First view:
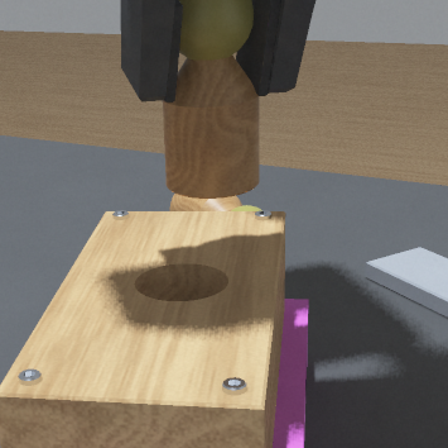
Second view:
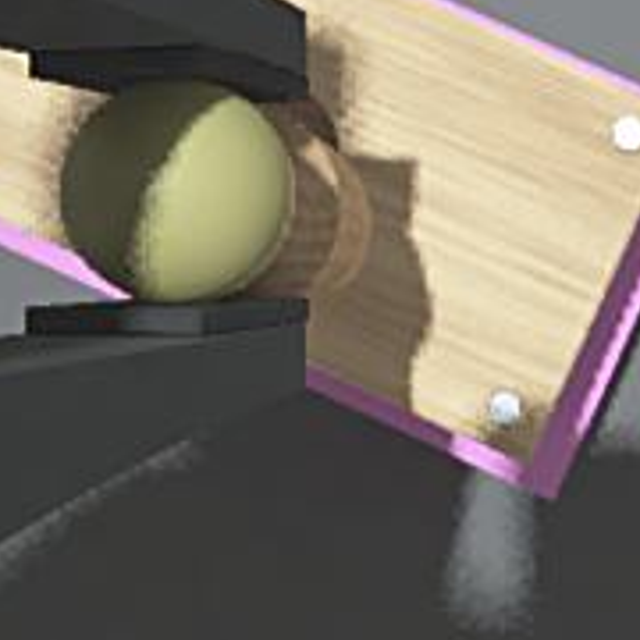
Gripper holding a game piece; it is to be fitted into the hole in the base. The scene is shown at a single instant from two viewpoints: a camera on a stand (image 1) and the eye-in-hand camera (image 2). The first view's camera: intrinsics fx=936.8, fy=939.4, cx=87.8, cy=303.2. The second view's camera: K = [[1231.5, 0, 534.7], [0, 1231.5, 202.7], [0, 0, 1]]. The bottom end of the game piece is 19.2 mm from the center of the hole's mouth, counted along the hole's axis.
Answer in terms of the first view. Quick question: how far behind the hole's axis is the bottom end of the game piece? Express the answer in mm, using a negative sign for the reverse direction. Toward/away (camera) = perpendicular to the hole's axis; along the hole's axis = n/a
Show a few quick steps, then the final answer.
The first view: leading end at (212, 184), hole at (181, 281)
The second view: leading end at (279, 224), hole at (258, 156)
Let g be the gap along the axis, d the offset away from the first view's camera, and s the offset to the right in the first view
s ≈ 7.6 mm
In the first view it looks 21.4 mm out along the axis: 0.92 g + 0.4 d - 0.01 s = 21.4
In the second view it looks -5.6 mm out along the axis: 0.27 g - 0.95 d - 0.18 s = -5.6
Solving: g = 19.1 mm, d = 9.9 mm
So: 9.9
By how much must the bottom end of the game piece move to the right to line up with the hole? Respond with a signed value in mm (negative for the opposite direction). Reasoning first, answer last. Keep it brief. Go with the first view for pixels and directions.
Leading end at (212, 184), hole at (181, 281)
Gap along the axis ≈ 19.2 mm
Pushed straight in, it lands at (214, 263)
Its miss has a component of 33.6 px to the right
Scale that way ≈ 4.41 px/mm
Offset = 33.6 / 4.41 = 7.6 mm
So: -7.6
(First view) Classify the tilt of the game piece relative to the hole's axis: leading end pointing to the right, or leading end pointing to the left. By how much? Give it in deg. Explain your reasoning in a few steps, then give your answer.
Leading end at (212, 184)
30 mm back along its center line: (209, 47)
If it were straight, that would be at (209, 47)
The difference has a component of 0.0 px to the left
At about 4.79 px/mm, that's 0.0 / 4.79 = 0.0 mm
Its rear end leans asin(0.0 / 30) = 0° that way
So: 0°
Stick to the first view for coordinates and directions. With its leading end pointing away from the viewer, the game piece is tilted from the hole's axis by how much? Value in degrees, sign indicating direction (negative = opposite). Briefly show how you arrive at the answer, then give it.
If it were straight, the game piece would be seen about 72° from end-on
It's seen about 72° from end-on
Its rear end leans 72 - 72 = 0°
So: 0
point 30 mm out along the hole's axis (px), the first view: (176, 151)
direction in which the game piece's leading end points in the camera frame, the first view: [0.08, 0.91, 0.42]
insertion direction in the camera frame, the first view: [0.08, 0.91, 0.42]
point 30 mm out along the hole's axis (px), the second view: (187, 119)
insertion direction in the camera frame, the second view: [0.02, 0.09, 1.00]
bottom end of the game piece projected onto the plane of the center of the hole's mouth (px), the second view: (313, 235)
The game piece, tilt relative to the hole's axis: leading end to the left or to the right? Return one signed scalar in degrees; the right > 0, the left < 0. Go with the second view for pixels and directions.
0
